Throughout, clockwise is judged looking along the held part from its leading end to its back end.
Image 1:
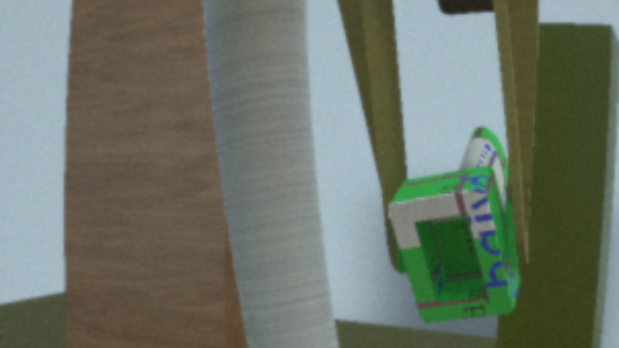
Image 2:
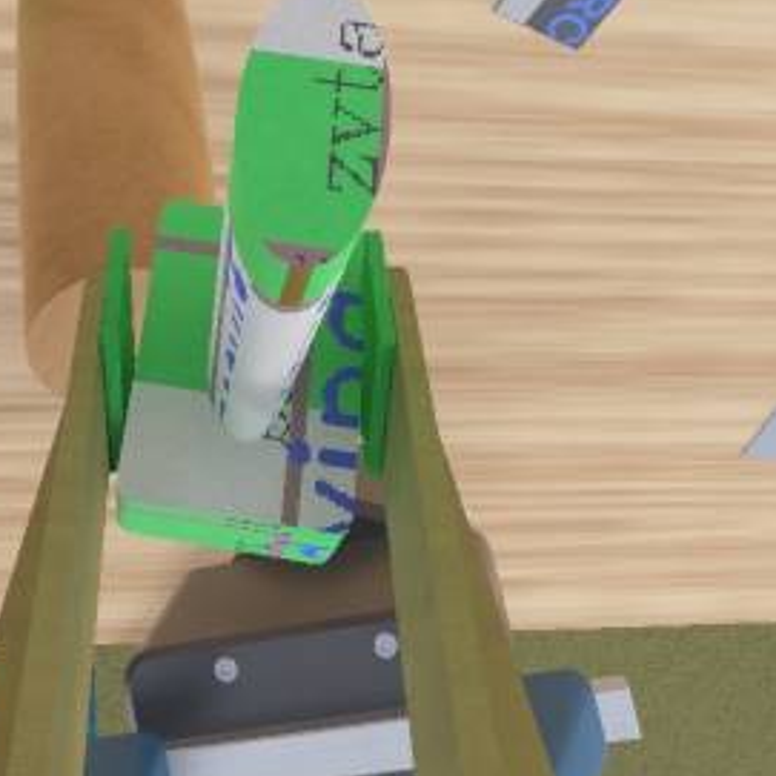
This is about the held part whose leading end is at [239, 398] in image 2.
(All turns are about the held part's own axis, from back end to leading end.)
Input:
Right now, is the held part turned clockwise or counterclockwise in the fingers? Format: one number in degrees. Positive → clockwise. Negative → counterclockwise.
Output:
-7
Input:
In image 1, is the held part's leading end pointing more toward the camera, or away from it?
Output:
toward
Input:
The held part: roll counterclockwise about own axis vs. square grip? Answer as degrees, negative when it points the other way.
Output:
7
